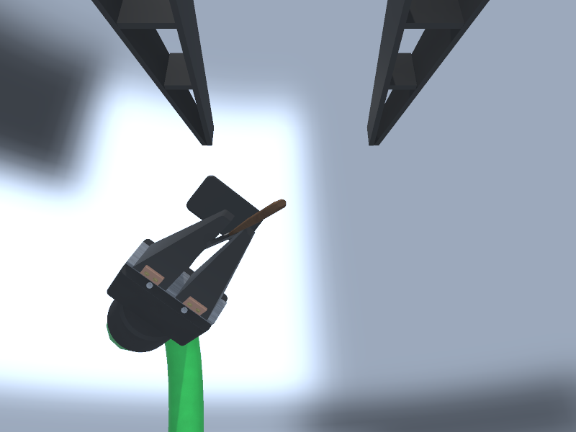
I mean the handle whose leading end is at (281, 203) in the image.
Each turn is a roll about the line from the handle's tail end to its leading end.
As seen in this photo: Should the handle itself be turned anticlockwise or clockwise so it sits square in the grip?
anticlockwise
